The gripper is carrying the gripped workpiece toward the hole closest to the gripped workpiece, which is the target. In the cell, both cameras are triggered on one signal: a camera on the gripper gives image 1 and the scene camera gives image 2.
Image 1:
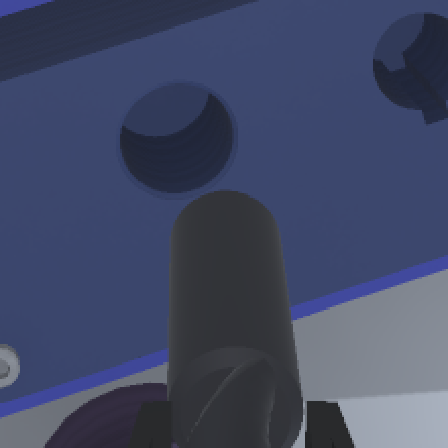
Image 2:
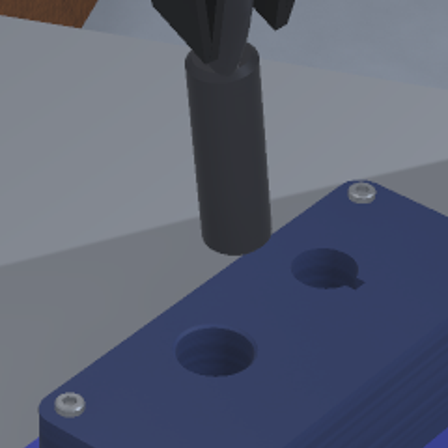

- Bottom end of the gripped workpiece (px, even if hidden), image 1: (225, 238)
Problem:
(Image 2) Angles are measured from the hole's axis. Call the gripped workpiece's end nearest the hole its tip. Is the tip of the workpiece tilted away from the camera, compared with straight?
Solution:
Yes
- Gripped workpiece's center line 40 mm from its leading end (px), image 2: (221, 55)
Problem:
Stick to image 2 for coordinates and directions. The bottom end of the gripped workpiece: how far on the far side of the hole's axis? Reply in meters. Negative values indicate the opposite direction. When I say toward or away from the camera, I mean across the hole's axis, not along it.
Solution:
-0.0008
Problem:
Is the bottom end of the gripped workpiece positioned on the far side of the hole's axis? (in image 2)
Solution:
No
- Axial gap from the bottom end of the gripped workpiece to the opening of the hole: 0.0263 m
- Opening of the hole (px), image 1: (177, 140)
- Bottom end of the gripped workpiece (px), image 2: (237, 237)
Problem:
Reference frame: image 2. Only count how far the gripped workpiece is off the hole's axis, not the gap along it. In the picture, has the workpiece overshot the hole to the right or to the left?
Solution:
It has overshot to the right.
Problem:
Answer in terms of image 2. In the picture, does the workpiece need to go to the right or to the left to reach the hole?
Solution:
It needs to go to the left.
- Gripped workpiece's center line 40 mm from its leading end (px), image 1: (235, 416)
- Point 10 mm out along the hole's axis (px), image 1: (187, 168)
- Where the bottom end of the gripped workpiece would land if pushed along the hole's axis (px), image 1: (194, 158)
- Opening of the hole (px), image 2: (214, 349)
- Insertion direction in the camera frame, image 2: [0.01, 0.73, 0.68]
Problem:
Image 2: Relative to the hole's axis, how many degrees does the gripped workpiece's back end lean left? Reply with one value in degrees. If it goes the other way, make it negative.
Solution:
6
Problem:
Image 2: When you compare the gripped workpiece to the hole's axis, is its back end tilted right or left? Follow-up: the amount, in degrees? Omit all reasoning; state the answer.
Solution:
Left, 6 degrees
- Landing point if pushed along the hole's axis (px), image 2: (232, 352)
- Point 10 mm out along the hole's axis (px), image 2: (216, 306)
